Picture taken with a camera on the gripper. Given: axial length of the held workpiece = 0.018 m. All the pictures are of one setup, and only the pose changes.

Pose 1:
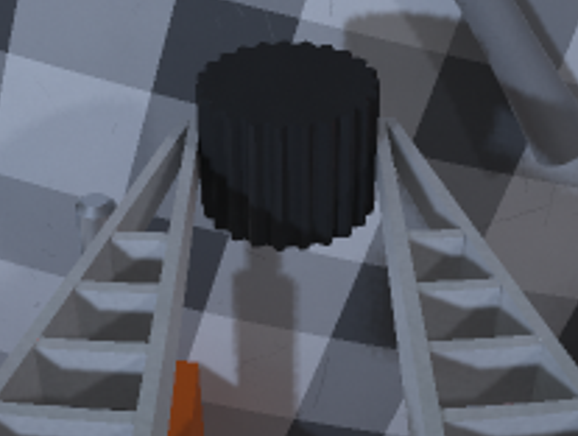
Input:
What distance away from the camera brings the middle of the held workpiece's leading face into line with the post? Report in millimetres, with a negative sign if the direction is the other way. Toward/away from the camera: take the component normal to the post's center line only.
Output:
+3.5
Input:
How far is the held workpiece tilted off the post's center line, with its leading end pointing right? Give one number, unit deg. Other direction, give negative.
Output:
0
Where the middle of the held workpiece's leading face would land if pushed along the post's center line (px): [288, 205]

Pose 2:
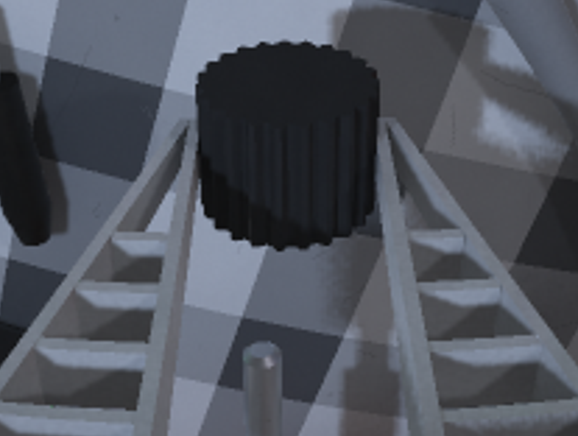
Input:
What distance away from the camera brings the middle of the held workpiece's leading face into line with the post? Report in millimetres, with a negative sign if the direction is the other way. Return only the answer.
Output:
-1.5
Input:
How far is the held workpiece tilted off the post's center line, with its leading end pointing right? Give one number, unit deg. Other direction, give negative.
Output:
0
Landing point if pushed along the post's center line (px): [288, 342]

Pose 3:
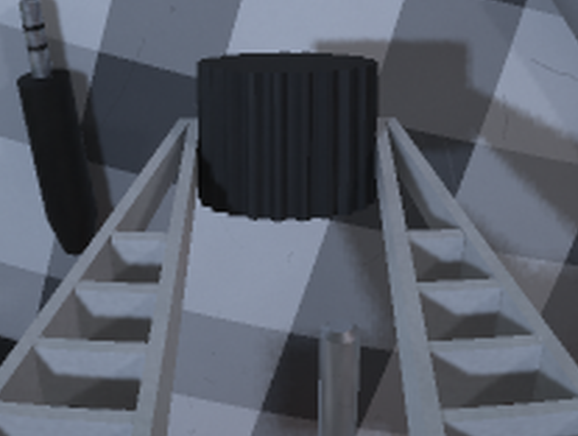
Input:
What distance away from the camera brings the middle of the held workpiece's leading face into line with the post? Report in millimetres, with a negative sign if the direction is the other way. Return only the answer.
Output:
+1.7
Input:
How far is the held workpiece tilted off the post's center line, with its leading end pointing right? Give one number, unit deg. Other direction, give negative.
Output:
0
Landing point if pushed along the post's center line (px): [287, 332]

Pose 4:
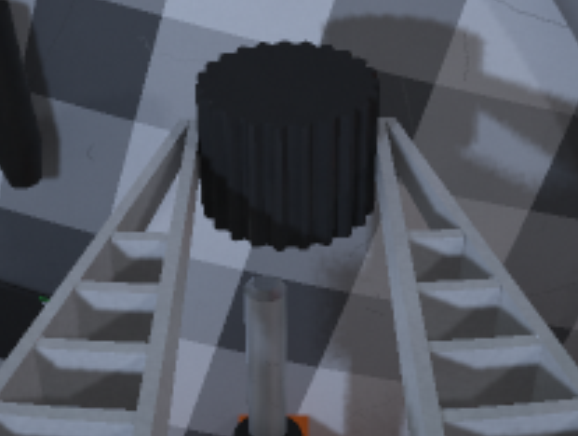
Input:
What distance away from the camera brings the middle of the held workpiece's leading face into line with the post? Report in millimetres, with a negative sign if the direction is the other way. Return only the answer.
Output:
-4.3
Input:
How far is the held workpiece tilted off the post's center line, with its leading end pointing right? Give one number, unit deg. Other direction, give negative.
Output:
0
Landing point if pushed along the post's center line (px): [288, 263]

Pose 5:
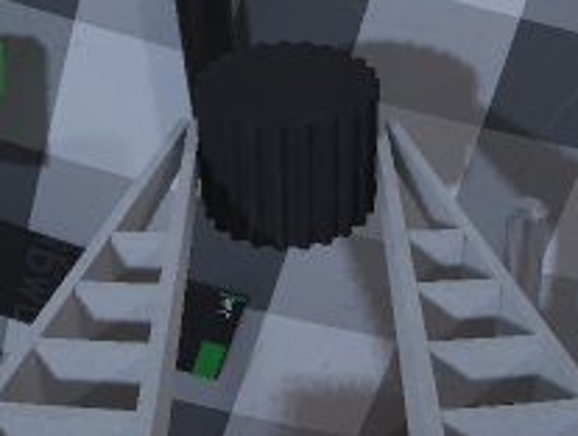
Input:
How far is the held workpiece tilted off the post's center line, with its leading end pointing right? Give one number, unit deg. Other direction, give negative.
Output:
0
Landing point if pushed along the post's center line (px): [289, 210]

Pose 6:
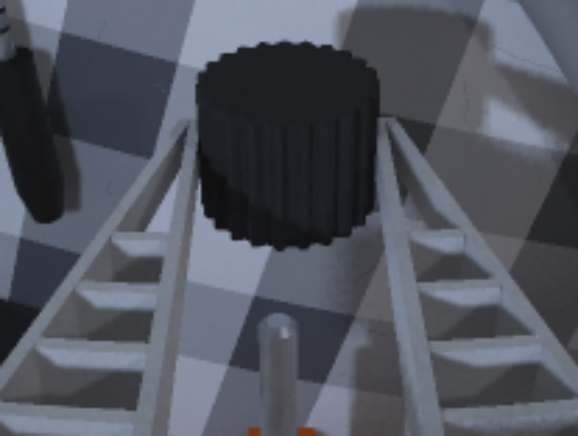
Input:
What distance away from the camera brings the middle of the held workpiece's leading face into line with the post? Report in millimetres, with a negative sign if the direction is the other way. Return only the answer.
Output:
+0.9
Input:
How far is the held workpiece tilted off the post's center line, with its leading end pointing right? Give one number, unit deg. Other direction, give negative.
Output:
0
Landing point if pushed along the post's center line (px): [288, 324]

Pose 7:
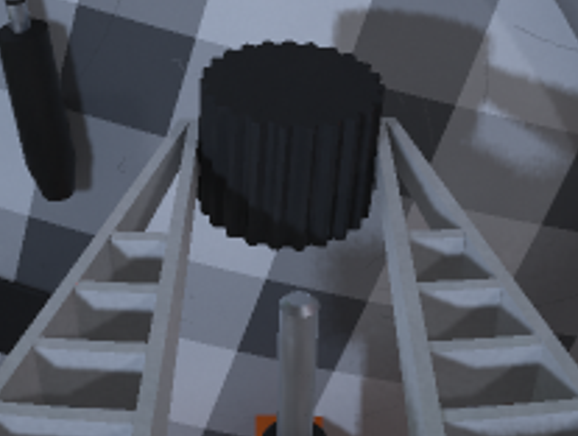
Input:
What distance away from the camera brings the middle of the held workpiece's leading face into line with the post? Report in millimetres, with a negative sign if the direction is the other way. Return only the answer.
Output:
+0.3
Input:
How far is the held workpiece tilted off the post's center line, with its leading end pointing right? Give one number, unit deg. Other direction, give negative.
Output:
-3
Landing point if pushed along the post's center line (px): [282, 299]

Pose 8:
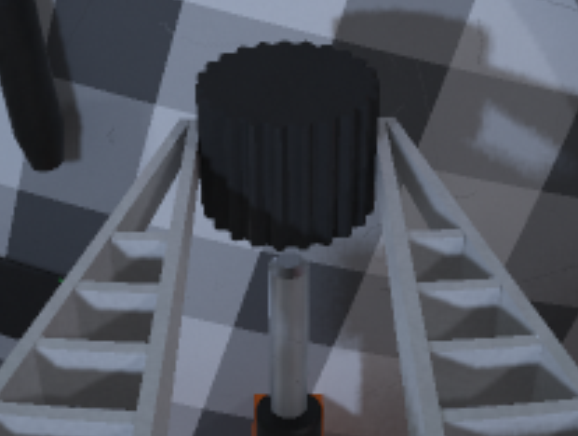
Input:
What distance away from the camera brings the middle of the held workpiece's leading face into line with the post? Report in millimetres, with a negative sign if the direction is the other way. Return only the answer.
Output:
0.0
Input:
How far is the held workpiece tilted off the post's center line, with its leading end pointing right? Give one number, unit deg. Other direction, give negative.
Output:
0
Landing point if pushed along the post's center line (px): [288, 260]
